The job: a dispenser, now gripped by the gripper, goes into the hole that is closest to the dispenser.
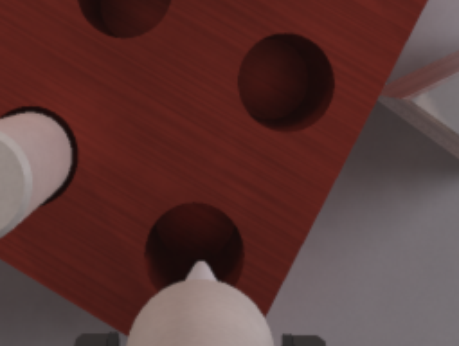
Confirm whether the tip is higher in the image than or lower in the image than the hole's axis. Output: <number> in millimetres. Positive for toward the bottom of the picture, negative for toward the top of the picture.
-3.6
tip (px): [201, 268]
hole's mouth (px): [194, 254]
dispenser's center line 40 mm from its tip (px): [200, 328]
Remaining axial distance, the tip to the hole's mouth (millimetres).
Unclear when looking along the axis: about 15 to 38 mm. A look from the side would settle it.
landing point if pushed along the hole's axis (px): [200, 235]
